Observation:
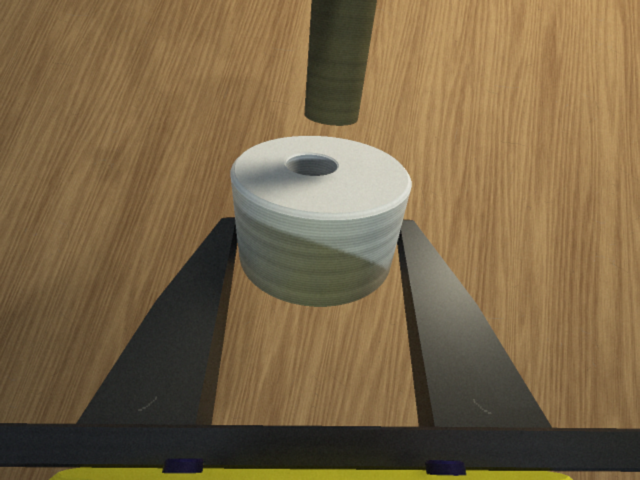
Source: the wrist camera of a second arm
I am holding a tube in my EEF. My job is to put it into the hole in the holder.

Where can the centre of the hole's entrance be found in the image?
[311, 163]
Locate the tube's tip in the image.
[331, 116]
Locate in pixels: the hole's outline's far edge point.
[312, 153]
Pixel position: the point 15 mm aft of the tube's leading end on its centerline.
[340, 32]
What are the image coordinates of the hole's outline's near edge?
[310, 175]
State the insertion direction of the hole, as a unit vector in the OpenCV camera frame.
[-0.06, 0.79, 0.60]
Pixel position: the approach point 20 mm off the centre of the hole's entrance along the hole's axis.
[316, 67]
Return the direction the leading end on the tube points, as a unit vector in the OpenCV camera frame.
[-0.09, 0.79, 0.60]
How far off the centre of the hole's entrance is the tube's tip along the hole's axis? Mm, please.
11.3 mm
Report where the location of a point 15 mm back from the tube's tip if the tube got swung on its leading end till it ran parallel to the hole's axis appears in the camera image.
[338, 32]
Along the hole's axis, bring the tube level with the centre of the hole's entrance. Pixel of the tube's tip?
[326, 166]
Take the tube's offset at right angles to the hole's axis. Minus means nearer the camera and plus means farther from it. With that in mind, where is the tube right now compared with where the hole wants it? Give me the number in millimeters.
-1.2 mm
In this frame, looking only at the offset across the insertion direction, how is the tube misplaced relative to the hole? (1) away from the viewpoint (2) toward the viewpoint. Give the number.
2
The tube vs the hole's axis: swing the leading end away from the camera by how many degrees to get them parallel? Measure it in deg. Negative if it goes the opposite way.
0
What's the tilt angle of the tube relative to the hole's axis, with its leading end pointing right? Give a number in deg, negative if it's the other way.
-2
